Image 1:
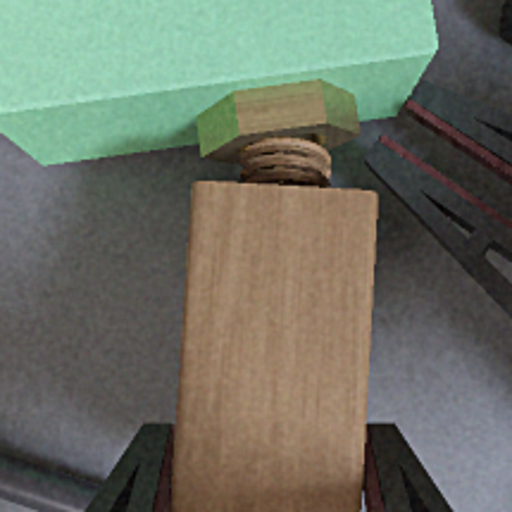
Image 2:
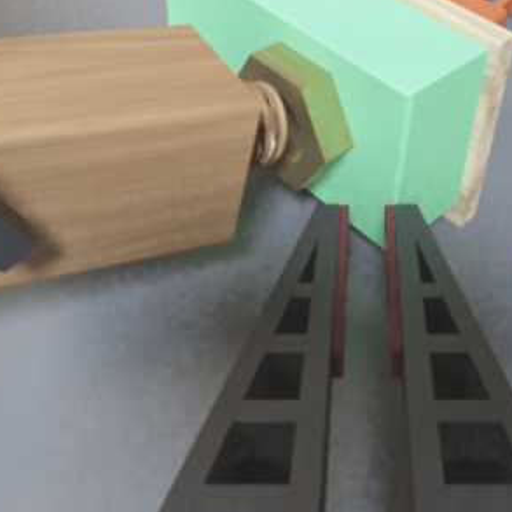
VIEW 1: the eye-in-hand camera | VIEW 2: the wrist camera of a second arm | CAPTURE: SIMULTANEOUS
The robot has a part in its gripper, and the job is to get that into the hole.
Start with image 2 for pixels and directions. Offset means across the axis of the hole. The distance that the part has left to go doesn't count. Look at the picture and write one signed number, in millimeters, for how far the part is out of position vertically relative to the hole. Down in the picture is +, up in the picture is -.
-1.0 mm
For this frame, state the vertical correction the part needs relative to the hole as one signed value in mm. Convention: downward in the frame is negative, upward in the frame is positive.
-1.0 mm
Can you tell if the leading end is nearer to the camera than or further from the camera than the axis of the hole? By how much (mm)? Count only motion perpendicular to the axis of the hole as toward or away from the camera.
Nearer, 1.8 mm
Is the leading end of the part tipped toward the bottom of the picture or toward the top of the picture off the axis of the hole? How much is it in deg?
Down, 17°
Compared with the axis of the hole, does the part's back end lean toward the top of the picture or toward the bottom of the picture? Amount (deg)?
Up, 17°
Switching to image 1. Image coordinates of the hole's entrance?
[281, 146]
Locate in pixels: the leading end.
[286, 156]
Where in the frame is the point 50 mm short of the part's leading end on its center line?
[269, 446]
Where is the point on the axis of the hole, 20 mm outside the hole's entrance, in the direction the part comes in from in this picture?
[298, 257]
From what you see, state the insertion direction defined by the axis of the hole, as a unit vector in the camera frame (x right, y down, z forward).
[-0.14, -0.99, 0.08]
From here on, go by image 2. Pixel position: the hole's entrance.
[274, 124]
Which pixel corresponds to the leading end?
[266, 122]
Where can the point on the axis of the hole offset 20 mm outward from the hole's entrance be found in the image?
[185, 171]
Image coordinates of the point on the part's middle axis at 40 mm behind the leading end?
[40, 153]
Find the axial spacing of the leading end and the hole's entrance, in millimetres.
2.3 mm
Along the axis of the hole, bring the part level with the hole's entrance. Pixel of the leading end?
[276, 117]
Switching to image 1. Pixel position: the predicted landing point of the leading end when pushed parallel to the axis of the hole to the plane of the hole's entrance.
[284, 143]
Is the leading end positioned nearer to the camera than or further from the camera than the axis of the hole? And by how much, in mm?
Nearer, 2.0 mm
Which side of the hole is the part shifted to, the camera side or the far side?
The camera side, 2.0 mm.
